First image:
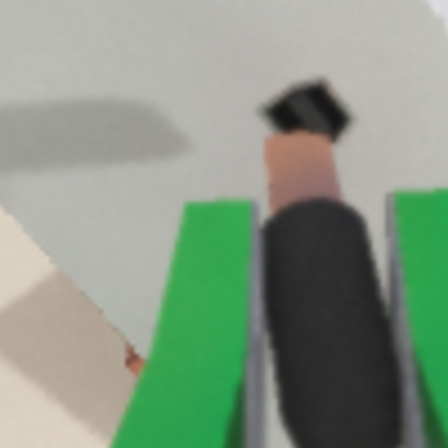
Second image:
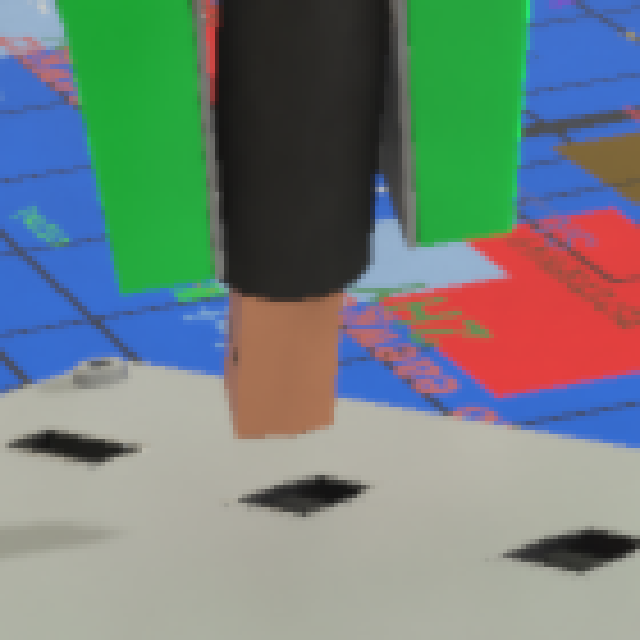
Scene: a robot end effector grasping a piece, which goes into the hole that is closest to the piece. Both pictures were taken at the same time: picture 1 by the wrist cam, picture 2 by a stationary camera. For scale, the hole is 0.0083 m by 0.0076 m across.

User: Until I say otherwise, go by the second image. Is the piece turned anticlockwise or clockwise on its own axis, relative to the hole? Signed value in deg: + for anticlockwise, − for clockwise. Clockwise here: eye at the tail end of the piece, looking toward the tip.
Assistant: -34
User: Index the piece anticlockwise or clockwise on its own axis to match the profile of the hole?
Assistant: anticlockwise
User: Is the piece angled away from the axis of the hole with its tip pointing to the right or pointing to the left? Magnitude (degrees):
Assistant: 8° left
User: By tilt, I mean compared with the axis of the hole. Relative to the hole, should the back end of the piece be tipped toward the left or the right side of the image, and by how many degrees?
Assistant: Toward the left side, 8 degrees
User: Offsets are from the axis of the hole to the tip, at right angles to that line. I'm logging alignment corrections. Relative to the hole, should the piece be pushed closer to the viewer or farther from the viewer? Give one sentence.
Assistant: It should be pushed farther from the viewer.
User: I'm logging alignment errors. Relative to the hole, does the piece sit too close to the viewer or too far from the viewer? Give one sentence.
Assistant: It sits too close to the viewer.
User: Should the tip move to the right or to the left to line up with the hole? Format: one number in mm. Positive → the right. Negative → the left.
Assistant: 1.6
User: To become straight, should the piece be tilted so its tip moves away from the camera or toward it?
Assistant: It should be tilted so its tip moves toward the camera.
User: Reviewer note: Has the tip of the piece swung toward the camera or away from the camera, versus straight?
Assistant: The tip has swung 16° away from the camera.
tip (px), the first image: (297, 158)
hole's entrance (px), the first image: (310, 119)
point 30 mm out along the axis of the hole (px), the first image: (315, 250)
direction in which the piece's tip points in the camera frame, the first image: [-0.14, -0.55, 0.82]
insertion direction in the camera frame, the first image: [-0.02, -0.30, 0.95]
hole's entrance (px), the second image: (307, 494)
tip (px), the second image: (279, 410)
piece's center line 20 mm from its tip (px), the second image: (294, 161)
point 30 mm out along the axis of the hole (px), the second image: (272, 90)
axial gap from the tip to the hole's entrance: 7.1 mm
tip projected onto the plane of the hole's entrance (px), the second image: (287, 503)
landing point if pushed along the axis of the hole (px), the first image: (296, 131)
